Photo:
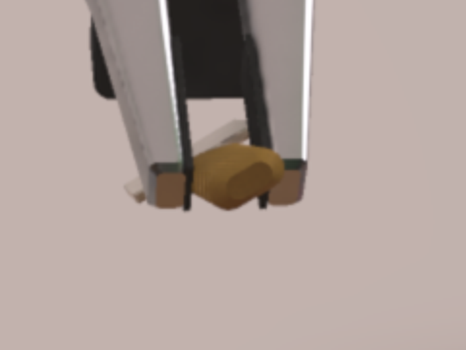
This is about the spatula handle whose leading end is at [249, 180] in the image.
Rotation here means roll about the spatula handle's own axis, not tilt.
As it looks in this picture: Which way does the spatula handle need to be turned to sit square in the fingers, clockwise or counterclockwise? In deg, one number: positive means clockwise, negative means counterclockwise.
+30
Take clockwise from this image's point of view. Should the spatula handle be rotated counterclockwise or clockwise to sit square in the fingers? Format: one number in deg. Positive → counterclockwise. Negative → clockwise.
-30
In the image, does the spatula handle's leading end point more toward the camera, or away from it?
toward
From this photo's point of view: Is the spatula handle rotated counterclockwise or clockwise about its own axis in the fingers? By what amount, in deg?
counterclockwise, 30 deg
